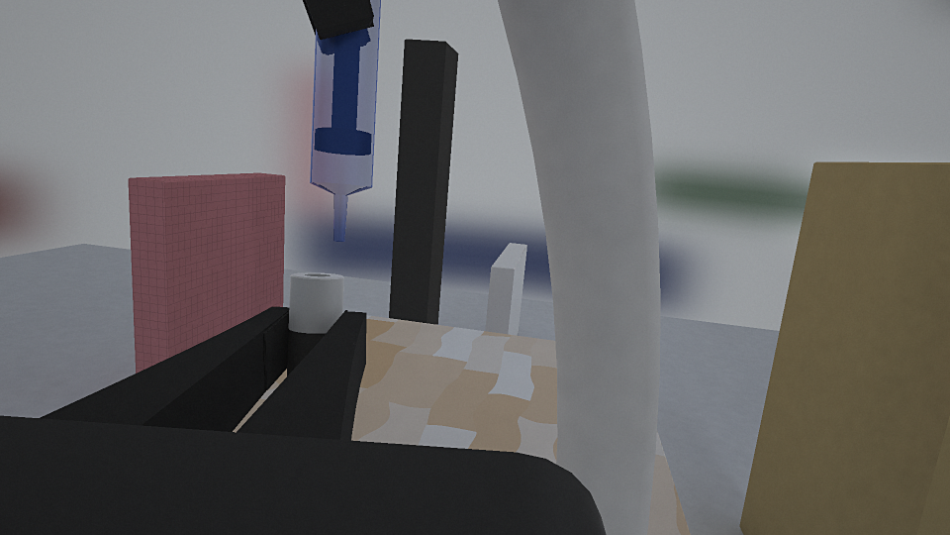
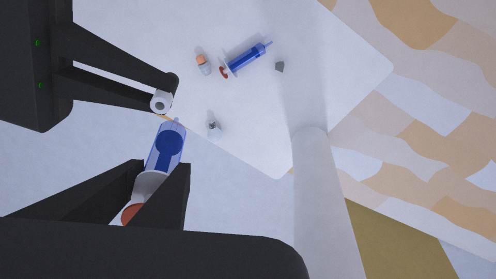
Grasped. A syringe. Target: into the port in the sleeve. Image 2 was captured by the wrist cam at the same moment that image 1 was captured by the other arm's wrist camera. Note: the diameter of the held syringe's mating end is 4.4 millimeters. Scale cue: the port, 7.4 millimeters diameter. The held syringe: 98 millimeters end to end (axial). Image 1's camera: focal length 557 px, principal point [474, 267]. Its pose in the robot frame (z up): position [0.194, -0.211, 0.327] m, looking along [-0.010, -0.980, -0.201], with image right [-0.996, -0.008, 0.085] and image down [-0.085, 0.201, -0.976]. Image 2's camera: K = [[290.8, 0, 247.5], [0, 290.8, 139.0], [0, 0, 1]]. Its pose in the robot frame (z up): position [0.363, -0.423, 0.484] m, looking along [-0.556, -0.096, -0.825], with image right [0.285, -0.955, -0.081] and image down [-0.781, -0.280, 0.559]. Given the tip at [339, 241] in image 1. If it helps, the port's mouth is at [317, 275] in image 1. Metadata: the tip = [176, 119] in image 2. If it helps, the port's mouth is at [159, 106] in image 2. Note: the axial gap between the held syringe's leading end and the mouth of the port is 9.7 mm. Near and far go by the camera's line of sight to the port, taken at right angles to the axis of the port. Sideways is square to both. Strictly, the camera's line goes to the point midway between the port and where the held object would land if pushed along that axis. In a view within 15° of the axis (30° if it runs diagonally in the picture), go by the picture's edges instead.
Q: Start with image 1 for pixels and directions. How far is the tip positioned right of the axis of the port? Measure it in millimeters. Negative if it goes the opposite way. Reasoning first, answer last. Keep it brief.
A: Tip at [339, 241], port at [317, 275]
Gap along the axis ≈ 9.7 mm
Pushed straight in, it lands at [337, 271]
Its miss has a component of 19.8 px right
Scale that way ≈ 3.34 px/mm
Offset = 19.8 / 3.34 = 5.9 mm
Answer: 5.9
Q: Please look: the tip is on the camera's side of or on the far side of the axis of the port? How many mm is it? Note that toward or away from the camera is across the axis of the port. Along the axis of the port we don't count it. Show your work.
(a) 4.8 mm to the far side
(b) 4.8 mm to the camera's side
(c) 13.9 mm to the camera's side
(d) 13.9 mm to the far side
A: Image 1: tip at [339, 241], port at [317, 275]
Image 2: tip at [176, 119], port at [159, 106]
Let g be the gap along the axis, d the offset away from image 1's camera, and s the offset to the right in image 1
s ≈ 5.9 mm
In image 1 it looks 11.1 mm out along the axis: 0.99 g + 0.1 d = 11.1
In image 2 it looks 15.0 mm across the axis (right is positive): 0.89 d + 0.45 s = 15.0
Solving: g = 9.8 mm, d = 13.9 mm
Answer: d
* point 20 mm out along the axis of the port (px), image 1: [320, 207]
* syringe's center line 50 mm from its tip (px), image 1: [345, 82]
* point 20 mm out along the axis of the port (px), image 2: [154, 119]
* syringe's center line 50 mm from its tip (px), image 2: [164, 160]
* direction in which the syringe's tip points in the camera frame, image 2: [-0.05, -0.57, 0.82]
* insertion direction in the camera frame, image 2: [-0.05, -0.57, 0.82]
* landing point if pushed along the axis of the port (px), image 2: [178, 112]
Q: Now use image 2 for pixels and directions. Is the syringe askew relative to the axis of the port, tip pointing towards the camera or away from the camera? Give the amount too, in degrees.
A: 0°
